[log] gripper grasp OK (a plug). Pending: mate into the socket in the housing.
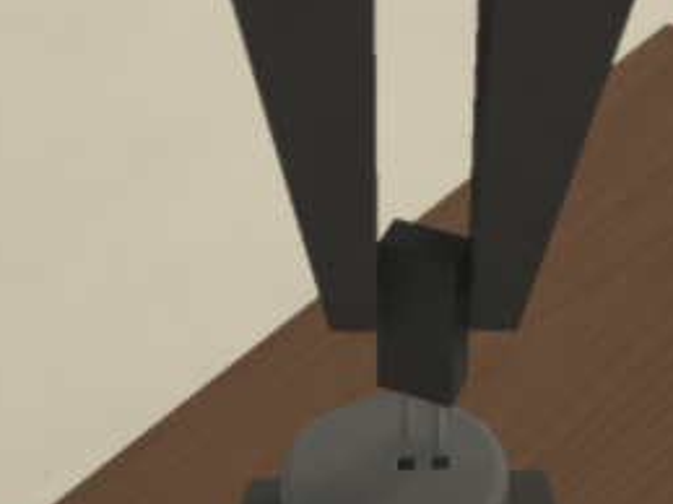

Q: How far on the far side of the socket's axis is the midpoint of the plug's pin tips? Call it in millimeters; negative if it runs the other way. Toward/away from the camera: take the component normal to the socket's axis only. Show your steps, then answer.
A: Tip at (421, 439), socket at (422, 462)
Gap along the axis ≈ 0.3 mm
Pushed straight in, it lands at (421, 441)
Its miss has a component of 20.6 px further from the camera
Scale that way ≈ 6.88 px/mm
Offset = 20.6 / 6.88 = 3.0 mm
Final answer: 3.0
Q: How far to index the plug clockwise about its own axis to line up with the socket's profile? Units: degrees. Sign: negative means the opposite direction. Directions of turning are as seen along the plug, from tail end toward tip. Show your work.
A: Across its tip, its midline runs from (401, 433) to (441, 445)
Matched to the socket, that would run from (399, 439) to (443, 439)
So it's rolled about 23° clockwise
Final answer: -23
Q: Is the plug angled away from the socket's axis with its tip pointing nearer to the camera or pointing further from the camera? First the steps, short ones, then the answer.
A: If it were straight, the plug would be seen about 45° from end-on
It's seen about 42° from end-on
Its tail end leans 45 - 42 = 3° nearer to the camera, so its tip points further from the camera
Final answer: further
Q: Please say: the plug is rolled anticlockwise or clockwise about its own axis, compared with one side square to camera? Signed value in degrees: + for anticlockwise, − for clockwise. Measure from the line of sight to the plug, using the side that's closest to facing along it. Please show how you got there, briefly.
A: Across its tip, its midline runs from (401, 433) to (441, 445)
Square to the camera, that would run from (399, 439) to (443, 439)
So it's rolled about 22° clockwise
Final answer: -22
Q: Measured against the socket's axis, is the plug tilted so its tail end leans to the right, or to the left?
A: right
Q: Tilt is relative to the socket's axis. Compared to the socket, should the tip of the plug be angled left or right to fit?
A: Right.
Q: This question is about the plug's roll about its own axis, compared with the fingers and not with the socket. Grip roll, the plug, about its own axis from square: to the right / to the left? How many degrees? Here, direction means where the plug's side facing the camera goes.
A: 23° left
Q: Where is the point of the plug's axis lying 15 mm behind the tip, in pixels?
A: (423, 336)
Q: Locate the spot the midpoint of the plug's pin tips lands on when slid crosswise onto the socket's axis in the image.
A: (422, 460)
